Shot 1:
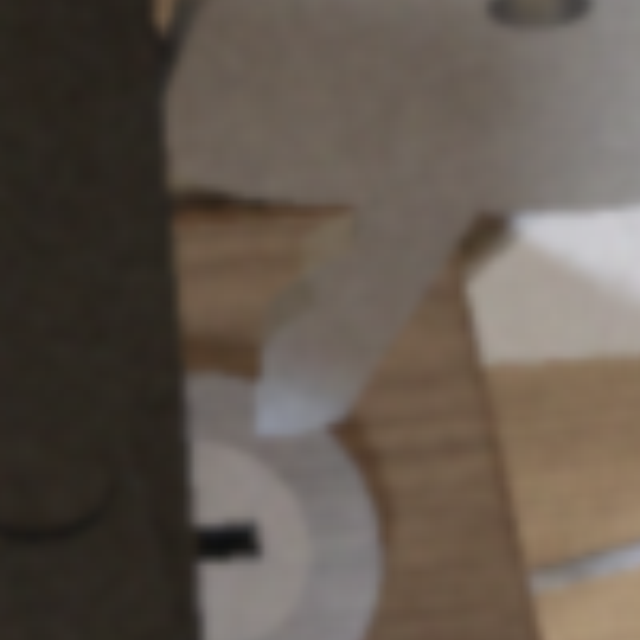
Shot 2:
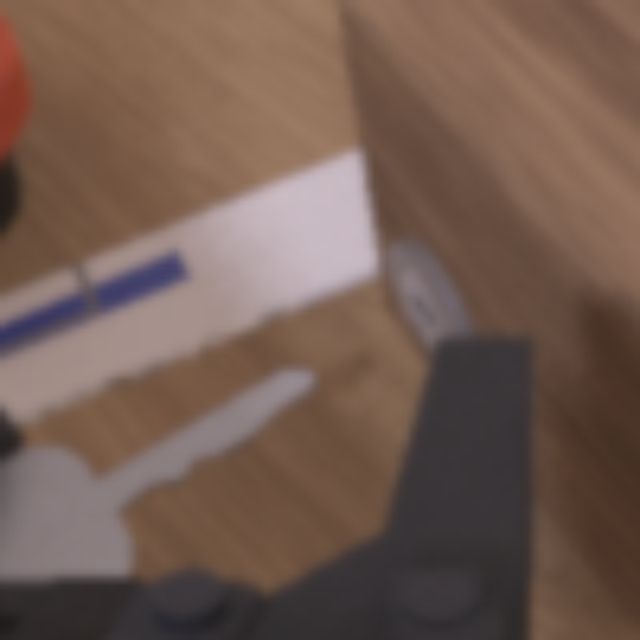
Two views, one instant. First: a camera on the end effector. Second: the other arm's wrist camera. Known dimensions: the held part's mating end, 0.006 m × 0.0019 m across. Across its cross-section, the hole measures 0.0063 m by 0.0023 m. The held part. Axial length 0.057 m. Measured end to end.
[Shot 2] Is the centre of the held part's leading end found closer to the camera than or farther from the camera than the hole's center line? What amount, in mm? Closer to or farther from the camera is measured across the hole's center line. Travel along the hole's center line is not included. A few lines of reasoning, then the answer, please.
Shot 2: tip at (313, 379), hole at (425, 310)
Shot 1: tip at (273, 417), hole at (206, 544)
Let g be the gap along the axis, d the offset away from shot 2's camera, and s the offset downward in shot 2
s ≈ 1.2 mm
In shot 2 it looks 17.8 mm out along the axis: 0.96 g + 0.27 d = 17.8
In shot 1 it looks 7.2 mm out along the axis: 0.34 g + 0.92 d - 0.18 s = 7.2
Solving: g = 18.2 mm, d = 1.3 mm
Answer: 1.3 mm farther
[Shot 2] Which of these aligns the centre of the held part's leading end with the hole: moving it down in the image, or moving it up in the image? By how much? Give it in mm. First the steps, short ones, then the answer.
Tip at (313, 379), hole at (425, 310)
Gap along the axis ≈ 18.1 mm
Pushed straight in, it lands at (426, 319)
Its miss has a component of 8.7 px down in the image
Scale that way ≈ 7.24 px/mm
Offset = 8.7 / 7.24 = 1.2 mm
Answer: 1.2 mm up
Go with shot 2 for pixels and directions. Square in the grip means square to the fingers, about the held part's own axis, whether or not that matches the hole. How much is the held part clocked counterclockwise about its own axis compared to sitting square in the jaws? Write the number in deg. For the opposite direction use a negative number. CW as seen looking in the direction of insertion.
0
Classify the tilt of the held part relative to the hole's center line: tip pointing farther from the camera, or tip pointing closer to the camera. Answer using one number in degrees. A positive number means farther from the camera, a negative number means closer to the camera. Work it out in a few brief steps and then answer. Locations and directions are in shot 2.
If it were straight, the held part would be seen about 79° from end-on
It's seen about 79° from end-on
Its rear end leans 79 - 79 = 0°
Answer: 0
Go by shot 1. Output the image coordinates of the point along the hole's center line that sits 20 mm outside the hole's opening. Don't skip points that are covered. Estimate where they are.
(290, 441)
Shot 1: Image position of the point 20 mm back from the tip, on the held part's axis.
(353, 280)
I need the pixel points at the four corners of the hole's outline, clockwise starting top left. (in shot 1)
(149, 530), (256, 519), (263, 558), (156, 569)
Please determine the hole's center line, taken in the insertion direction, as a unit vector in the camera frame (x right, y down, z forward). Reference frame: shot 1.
[-0.17, 0.44, 0.88]
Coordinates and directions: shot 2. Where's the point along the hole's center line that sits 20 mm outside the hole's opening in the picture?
(298, 377)
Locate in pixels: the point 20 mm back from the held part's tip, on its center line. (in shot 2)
(187, 454)
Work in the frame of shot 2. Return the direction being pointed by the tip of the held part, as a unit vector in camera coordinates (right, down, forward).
[0.80, -0.49, 0.35]
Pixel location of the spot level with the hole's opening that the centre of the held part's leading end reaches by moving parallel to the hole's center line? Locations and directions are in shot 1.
(199, 512)
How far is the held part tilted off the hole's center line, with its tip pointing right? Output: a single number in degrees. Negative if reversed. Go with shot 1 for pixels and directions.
3
